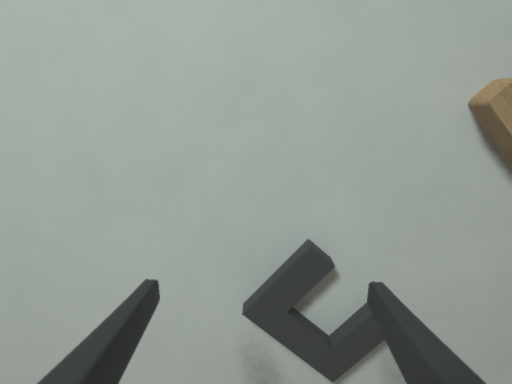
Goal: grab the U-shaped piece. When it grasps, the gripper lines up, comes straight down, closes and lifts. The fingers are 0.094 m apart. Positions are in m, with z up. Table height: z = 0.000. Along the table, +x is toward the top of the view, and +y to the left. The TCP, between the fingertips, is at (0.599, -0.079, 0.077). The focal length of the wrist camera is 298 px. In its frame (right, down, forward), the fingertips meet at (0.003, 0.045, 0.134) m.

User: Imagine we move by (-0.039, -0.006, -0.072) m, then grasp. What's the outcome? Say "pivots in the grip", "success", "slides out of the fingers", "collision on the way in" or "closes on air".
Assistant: success

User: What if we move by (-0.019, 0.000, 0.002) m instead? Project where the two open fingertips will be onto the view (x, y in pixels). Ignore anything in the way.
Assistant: (161, 327) and (365, 330)

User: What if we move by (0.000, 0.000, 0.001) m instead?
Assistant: (158, 291) and (368, 293)

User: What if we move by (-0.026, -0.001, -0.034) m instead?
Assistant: (185, 295) and (346, 297)

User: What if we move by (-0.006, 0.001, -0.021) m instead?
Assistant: (171, 277) and (351, 279)
